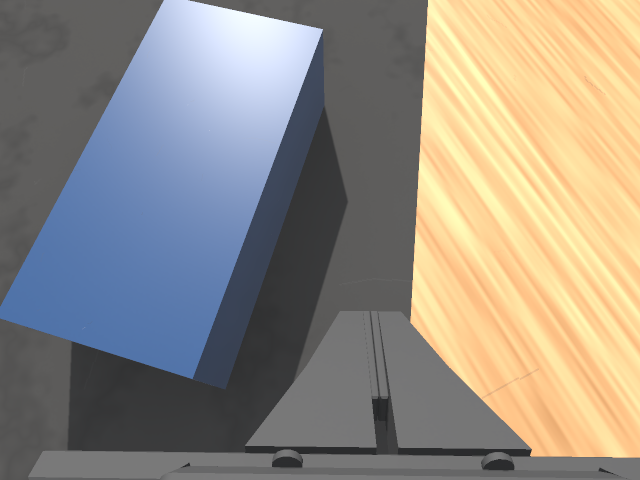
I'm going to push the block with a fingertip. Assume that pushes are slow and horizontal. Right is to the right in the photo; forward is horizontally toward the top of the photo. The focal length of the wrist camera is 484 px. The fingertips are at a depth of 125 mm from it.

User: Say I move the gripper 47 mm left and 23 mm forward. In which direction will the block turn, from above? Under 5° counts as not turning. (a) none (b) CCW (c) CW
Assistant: c
